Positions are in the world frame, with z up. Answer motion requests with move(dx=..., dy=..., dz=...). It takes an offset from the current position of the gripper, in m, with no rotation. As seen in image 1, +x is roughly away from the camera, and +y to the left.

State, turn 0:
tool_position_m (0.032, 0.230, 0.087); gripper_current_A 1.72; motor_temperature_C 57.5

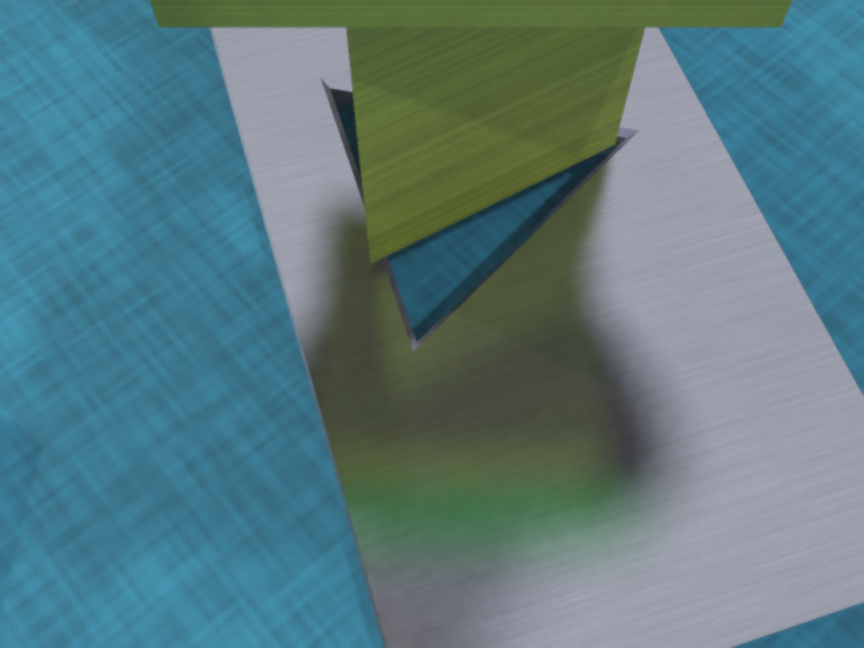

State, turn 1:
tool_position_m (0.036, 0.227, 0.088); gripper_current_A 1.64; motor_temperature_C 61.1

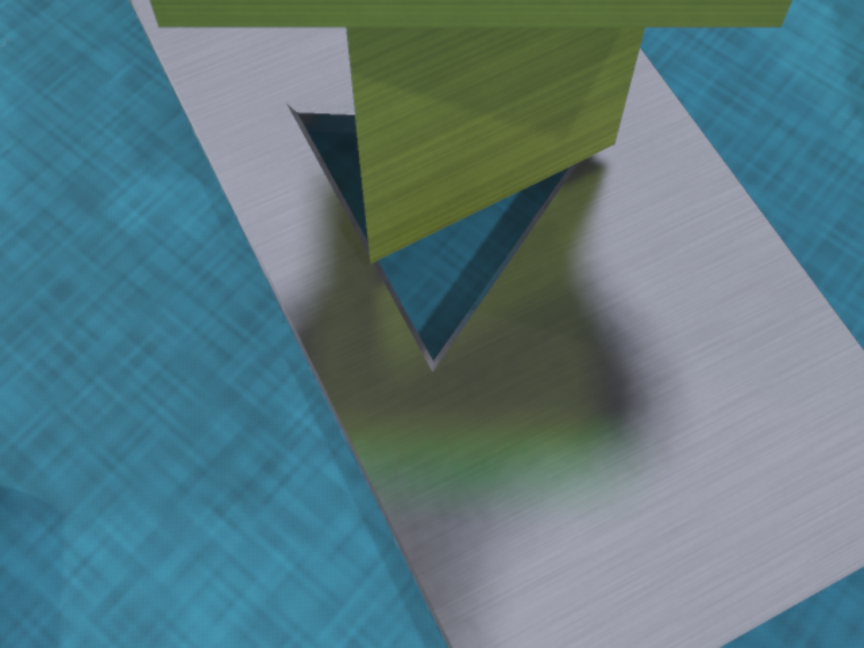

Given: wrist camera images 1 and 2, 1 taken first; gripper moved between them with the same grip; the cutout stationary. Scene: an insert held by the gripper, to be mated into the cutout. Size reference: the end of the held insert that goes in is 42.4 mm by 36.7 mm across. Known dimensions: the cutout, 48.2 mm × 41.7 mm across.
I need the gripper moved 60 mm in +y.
move(dx=0.000, dy=0.060, dz=0.000)
